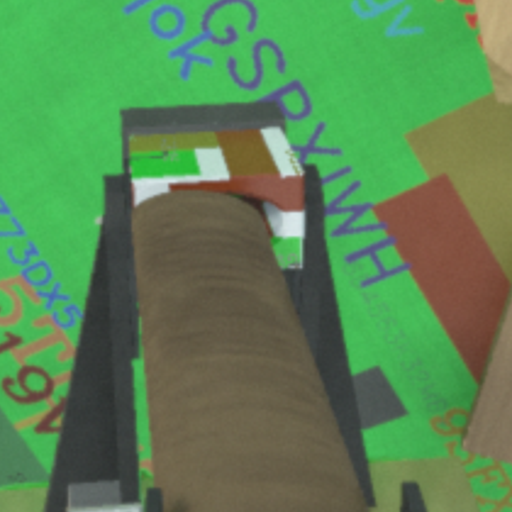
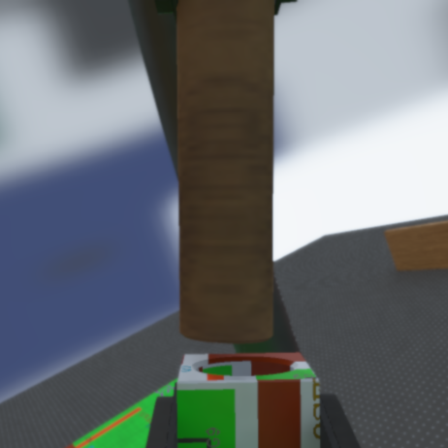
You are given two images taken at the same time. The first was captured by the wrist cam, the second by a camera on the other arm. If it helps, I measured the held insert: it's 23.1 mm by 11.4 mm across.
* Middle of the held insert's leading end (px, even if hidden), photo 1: (197, 218)
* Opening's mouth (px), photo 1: (219, 226)
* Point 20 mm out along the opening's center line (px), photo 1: (232, 275)
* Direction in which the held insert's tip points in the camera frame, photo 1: [-0.09, -0.38, 0.92]
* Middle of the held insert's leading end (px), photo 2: (225, 337)
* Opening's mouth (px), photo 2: (244, 365)
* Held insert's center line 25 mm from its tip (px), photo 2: (225, 235)
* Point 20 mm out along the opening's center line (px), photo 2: (244, 280)
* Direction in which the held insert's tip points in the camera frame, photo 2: [0.00, 1.00, 0.06]
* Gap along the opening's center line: 5.6 mm
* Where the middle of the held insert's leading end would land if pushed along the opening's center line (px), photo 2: (225, 359)
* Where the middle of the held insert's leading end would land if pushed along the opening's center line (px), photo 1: (194, 206)
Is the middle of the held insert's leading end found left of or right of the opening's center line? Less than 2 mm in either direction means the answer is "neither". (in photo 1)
Left
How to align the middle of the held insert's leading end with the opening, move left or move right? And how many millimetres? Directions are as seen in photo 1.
3.4 mm right
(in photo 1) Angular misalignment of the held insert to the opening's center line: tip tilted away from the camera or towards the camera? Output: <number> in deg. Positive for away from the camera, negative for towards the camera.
-3
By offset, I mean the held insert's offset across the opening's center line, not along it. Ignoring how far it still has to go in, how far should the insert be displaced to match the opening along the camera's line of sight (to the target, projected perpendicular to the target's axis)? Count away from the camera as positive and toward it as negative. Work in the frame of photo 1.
+5.0 mm
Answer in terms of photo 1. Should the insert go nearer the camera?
No
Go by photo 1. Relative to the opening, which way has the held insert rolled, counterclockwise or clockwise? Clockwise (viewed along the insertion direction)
Clockwise
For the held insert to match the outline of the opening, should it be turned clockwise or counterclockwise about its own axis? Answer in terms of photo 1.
Counterclockwise
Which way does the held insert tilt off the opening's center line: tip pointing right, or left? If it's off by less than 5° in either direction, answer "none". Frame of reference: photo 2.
none
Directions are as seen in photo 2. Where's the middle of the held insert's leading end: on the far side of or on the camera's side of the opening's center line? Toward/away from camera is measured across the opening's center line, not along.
Far side
